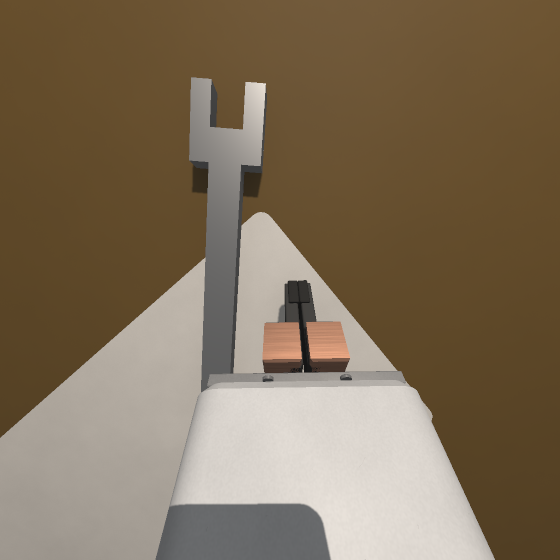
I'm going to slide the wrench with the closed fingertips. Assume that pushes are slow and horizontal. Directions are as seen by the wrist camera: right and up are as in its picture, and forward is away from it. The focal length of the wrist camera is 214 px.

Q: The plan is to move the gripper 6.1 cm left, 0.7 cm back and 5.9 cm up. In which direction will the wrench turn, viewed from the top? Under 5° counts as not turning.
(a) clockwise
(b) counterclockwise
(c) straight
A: b
